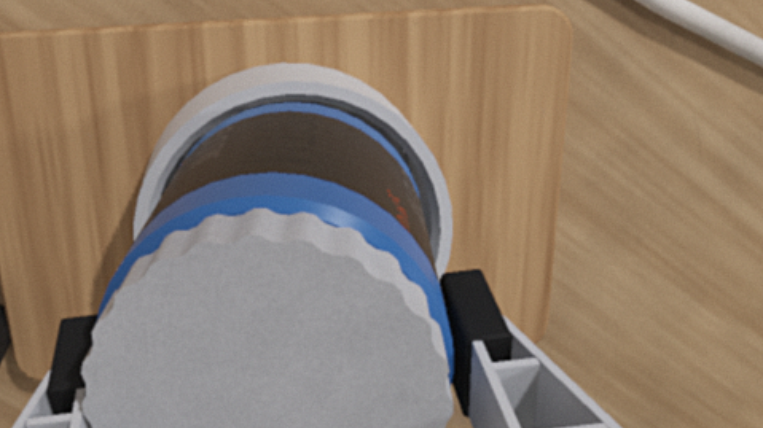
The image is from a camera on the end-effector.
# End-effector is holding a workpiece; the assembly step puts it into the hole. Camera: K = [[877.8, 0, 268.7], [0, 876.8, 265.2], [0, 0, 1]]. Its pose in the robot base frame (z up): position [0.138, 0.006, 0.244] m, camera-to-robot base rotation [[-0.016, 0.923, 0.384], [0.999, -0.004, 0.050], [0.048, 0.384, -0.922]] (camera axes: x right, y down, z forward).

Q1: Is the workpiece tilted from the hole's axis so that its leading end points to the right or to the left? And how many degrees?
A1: Right, 7 degrees

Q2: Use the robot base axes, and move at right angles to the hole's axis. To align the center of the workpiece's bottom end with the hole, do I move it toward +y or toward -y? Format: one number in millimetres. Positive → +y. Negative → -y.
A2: +1

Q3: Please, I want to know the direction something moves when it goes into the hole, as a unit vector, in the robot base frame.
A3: [0.00, 0.00, -1.00]

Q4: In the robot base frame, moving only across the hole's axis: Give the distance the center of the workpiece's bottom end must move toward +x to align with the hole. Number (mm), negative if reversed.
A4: +6

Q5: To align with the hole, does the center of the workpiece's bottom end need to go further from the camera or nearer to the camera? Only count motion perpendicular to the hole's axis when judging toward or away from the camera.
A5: Further

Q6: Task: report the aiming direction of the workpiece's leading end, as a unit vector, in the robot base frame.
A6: [-0.01, 0.13, -0.99]

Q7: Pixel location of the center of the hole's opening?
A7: [294, 241]

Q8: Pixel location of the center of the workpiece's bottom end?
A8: [293, 226]

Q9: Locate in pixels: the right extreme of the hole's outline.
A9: [431, 212]

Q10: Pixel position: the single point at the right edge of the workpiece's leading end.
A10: [413, 207]

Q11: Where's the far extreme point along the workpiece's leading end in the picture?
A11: [315, 331]

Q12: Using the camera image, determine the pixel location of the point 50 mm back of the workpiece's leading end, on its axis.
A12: [279, 315]

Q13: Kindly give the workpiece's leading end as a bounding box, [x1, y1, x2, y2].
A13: [176, 110, 413, 332]

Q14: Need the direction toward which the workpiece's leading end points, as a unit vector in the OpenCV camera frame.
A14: [0.08, -0.39, 0.92]

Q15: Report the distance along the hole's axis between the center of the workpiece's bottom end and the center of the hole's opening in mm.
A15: 6 mm

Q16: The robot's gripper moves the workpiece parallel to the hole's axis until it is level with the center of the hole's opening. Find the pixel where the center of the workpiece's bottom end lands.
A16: [292, 219]

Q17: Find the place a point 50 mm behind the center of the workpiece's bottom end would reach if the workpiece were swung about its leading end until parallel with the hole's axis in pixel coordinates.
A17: [312, 313]

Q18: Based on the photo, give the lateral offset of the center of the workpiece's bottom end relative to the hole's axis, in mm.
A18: 6 mm
